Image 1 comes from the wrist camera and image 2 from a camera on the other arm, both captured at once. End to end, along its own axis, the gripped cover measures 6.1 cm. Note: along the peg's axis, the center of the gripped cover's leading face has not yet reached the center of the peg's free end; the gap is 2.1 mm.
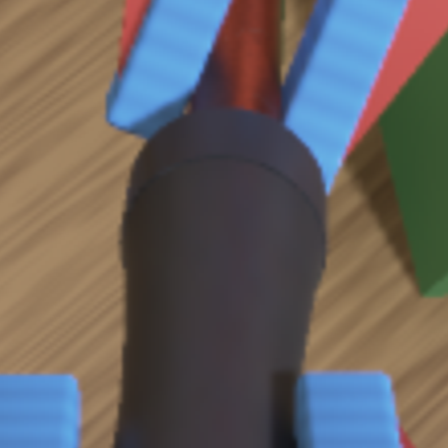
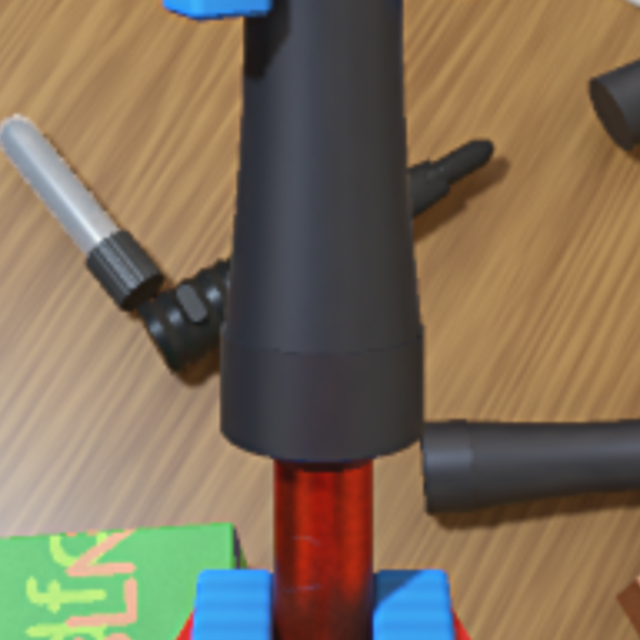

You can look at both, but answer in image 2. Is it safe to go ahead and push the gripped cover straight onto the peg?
Yes. It's lined up and straight, so slide it straight on.

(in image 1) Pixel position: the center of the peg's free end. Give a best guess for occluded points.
[227, 183]

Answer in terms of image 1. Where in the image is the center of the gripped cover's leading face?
[227, 195]

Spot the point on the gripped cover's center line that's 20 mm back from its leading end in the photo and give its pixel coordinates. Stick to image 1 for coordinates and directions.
[216, 325]

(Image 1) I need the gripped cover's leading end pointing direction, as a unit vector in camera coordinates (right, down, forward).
[0.08, -0.30, 0.95]

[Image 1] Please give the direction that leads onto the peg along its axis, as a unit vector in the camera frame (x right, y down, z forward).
[0.08, -0.31, 0.95]

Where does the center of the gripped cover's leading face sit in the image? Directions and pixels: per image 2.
[322, 432]

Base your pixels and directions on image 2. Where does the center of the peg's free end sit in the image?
[323, 457]

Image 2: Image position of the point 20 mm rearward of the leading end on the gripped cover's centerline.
[323, 189]

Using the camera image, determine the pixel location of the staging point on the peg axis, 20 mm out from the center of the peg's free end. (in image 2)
[323, 214]

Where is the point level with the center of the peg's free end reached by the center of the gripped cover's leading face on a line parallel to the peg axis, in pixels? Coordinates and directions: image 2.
[322, 457]

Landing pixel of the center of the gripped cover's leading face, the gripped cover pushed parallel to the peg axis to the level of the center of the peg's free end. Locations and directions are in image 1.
[228, 183]
